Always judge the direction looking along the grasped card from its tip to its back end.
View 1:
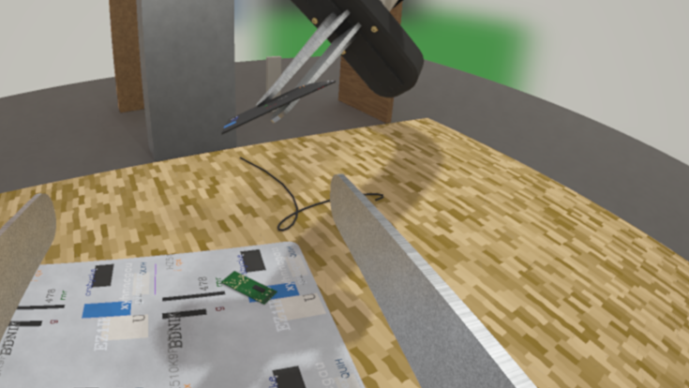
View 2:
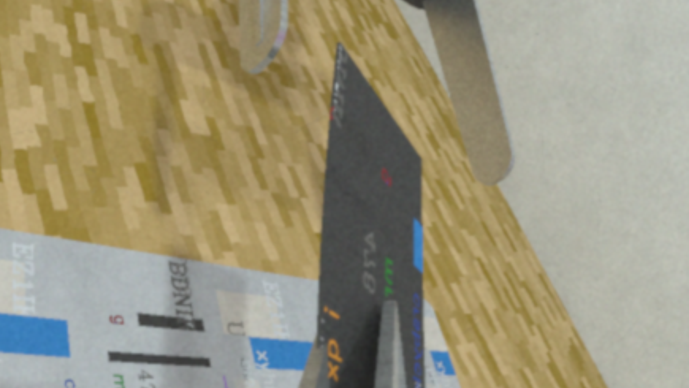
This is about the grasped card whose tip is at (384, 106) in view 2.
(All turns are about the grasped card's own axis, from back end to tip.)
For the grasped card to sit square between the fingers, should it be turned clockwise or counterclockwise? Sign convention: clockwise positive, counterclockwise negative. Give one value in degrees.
-19

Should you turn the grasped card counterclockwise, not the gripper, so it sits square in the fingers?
yes
